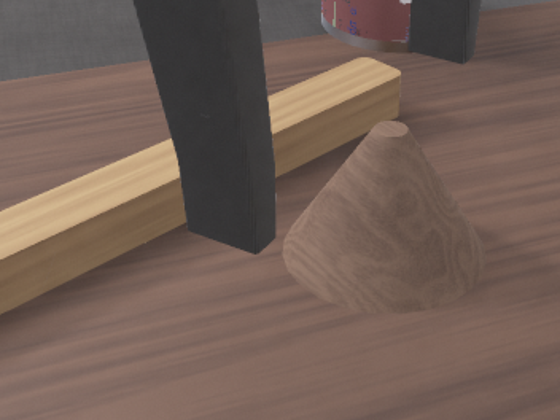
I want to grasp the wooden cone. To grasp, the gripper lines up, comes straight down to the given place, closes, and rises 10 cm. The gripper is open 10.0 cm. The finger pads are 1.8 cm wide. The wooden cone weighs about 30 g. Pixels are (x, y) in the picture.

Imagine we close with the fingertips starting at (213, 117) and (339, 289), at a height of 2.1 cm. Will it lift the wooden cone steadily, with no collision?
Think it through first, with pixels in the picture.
Way in: clear.
Between the pads: nothing. They close 0.6 cm to the side of it.
Answer: No
